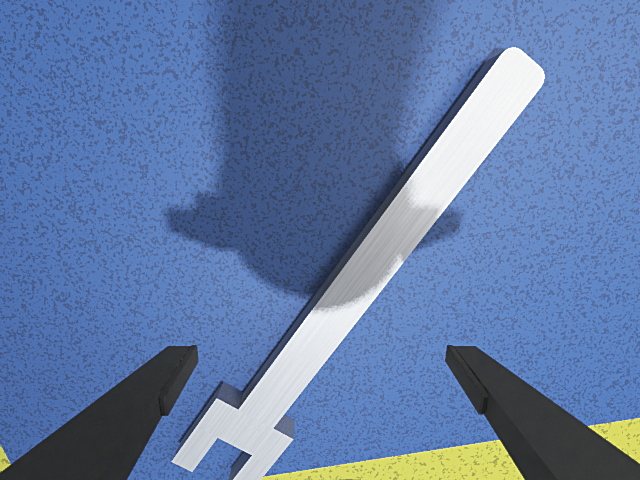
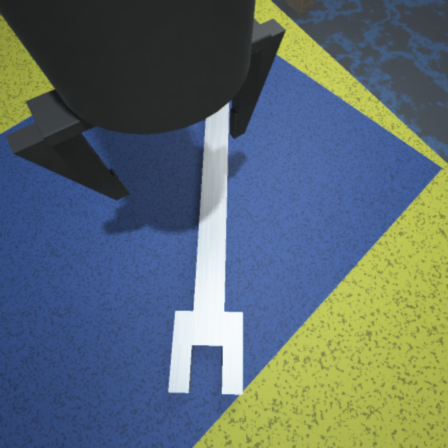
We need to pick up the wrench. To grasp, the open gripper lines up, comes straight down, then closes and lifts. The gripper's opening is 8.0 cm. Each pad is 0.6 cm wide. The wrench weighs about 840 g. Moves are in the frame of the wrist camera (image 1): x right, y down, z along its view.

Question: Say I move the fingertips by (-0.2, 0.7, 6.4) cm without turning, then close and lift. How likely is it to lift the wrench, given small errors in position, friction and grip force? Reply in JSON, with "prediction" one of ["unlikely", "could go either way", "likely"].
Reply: {"prediction": "unlikely"}
